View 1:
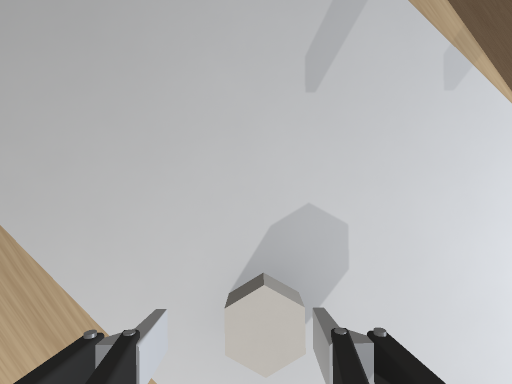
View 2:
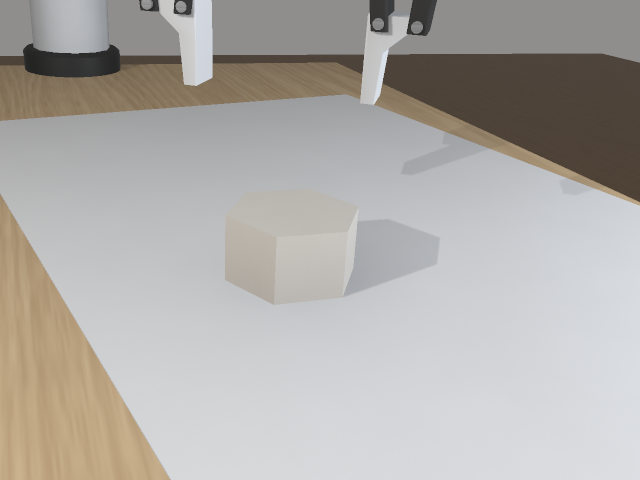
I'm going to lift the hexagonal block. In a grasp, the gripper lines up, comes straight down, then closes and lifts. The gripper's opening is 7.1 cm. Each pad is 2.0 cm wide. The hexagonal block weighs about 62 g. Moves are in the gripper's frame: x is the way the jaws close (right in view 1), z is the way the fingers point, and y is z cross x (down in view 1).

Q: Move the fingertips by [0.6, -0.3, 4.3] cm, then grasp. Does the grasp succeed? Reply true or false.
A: false

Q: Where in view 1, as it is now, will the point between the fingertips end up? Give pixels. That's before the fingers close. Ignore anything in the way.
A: [254, 293]
